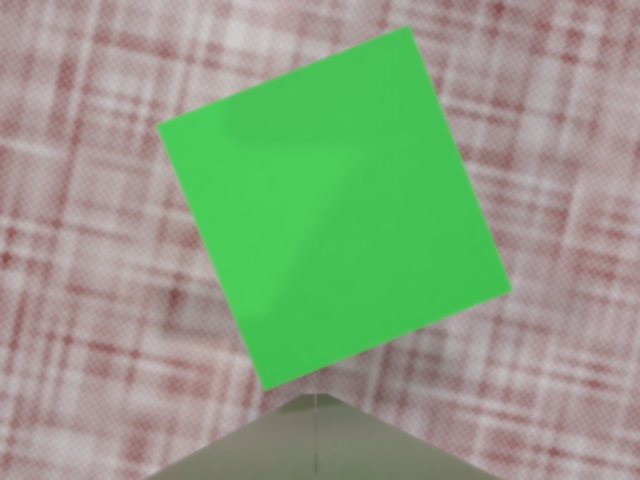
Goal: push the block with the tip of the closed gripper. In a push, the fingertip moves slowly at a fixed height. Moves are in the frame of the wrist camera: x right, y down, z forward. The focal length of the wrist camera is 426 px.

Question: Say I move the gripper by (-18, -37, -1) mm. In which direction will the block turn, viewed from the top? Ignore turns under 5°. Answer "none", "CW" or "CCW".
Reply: CW

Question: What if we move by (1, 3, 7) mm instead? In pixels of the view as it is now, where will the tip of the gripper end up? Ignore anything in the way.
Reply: (318, 421)

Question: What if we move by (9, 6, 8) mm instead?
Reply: (347, 429)

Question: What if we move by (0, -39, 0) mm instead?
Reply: (315, 279)

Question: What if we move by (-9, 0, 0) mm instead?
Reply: (283, 420)

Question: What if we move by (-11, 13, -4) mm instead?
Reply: (275, 476)
